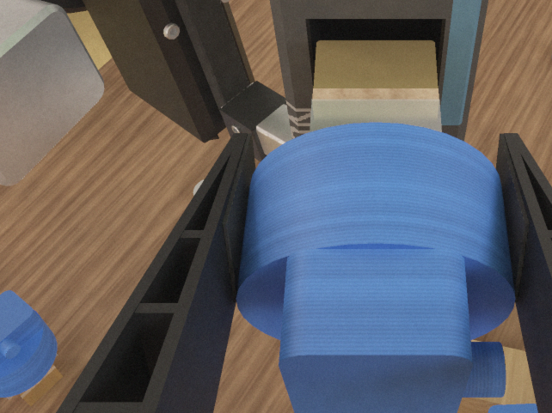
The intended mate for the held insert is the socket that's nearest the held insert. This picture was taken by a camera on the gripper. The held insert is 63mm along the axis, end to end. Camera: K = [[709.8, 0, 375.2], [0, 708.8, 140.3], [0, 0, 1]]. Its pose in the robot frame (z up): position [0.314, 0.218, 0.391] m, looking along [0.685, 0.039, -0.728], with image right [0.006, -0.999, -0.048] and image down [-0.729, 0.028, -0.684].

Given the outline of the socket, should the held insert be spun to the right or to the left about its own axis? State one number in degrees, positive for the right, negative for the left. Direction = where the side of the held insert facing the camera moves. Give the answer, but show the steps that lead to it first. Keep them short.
Across its tip, its midline runs from (323, 76) to (428, 76)
Matched to the socket, that would run from (323, 76) to (428, 76)
So it's rolled about 0°
Final answer: 0
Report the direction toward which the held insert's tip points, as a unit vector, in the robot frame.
[0.99, 0.00, 0.13]
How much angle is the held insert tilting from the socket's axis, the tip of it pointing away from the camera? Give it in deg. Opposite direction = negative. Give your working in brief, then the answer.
Tip at (375, 76)
50 mm back along its center line: (375, 315)
If it were straight, that would be at (375, 315)
The difference has a component of 0.0 px nearer to the camera
At about 2.43 px/mm, that's 0.0 / 2.43 = 0.0 mm
Its tail end leans asin(0.0 / 50) = 0° that way
Final answer: 0
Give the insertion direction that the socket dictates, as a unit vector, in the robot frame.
[0.99, 0.00, 0.13]
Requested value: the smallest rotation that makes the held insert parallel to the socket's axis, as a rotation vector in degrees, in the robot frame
[0, 0, 0]
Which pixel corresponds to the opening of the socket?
(375, 65)
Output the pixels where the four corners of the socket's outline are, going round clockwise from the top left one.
(308, 21), (442, 21), (433, 104), (317, 104)
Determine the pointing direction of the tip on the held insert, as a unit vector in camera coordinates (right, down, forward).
[0.00, -0.81, 0.59]
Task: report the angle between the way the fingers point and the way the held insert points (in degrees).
22
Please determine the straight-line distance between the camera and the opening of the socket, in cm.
14.4 cm
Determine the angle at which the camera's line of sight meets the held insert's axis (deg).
49
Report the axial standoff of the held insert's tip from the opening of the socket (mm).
2.9
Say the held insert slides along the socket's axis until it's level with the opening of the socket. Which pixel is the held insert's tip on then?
(375, 65)
